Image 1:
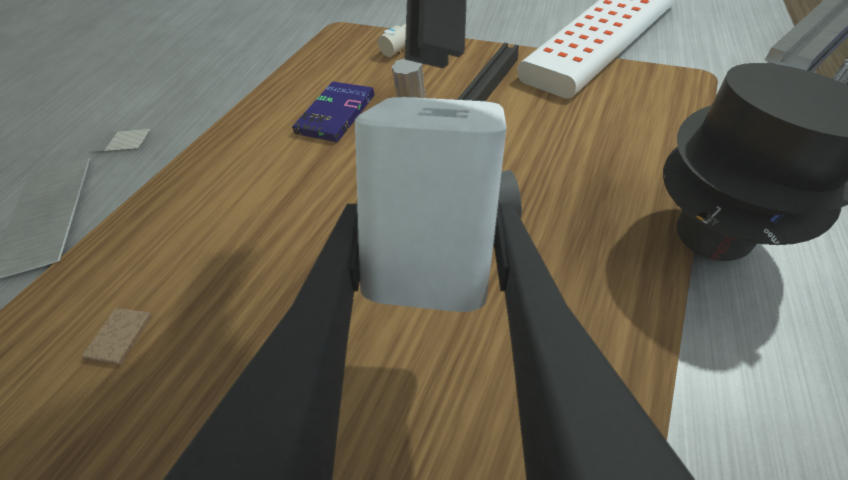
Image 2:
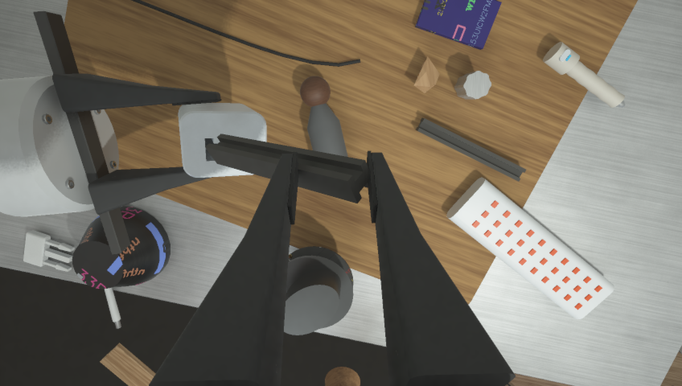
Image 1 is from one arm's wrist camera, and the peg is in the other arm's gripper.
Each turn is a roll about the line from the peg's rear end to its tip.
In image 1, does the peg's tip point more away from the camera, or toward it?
toward
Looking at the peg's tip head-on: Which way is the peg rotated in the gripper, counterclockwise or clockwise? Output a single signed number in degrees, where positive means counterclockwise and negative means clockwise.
-29
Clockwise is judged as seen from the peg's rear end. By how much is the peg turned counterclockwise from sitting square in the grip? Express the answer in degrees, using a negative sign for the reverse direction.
29
